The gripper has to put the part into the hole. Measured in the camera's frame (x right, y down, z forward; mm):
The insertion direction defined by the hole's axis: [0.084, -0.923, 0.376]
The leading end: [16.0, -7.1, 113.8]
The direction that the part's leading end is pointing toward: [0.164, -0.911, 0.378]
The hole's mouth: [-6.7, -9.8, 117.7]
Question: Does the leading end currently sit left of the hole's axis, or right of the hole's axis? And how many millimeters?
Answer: Right, 22.9 mm
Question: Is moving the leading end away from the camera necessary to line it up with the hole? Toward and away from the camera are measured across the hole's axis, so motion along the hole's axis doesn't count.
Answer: Yes
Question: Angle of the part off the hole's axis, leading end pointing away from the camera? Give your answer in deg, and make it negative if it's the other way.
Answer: 0
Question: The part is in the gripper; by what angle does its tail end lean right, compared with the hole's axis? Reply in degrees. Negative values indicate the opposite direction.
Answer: -5
